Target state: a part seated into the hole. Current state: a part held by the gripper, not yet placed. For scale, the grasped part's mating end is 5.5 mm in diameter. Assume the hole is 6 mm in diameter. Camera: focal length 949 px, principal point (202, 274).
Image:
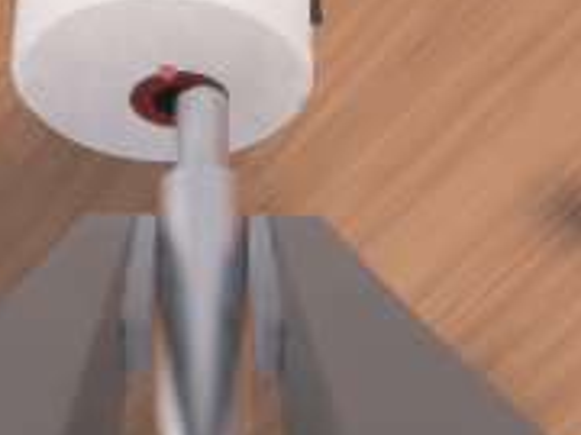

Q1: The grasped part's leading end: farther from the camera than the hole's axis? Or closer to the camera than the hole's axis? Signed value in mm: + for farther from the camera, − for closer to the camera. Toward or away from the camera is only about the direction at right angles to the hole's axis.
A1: -3.3
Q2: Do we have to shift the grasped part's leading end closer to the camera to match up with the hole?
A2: no
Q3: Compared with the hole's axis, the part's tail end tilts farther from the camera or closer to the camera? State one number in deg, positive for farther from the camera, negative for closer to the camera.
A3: 0
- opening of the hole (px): (179, 100)
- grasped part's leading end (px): (202, 96)
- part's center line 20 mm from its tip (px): (202, 268)
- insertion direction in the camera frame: [0.00, -0.92, 0.40]
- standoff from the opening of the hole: 1.6 mm
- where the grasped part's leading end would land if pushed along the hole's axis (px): (202, 83)
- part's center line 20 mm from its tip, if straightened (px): (202, 268)
